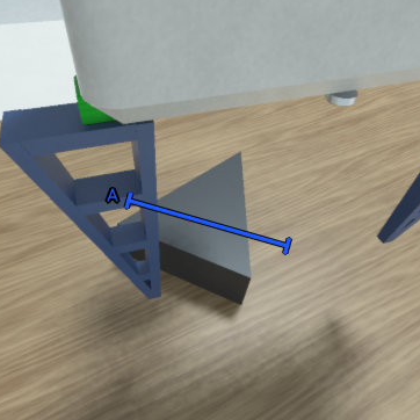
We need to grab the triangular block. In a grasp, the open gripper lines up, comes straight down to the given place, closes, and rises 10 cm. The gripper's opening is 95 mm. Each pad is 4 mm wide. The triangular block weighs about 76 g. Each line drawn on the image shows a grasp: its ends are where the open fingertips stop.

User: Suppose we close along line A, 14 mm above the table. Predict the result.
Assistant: It's held firmly, and lifts cleanly.
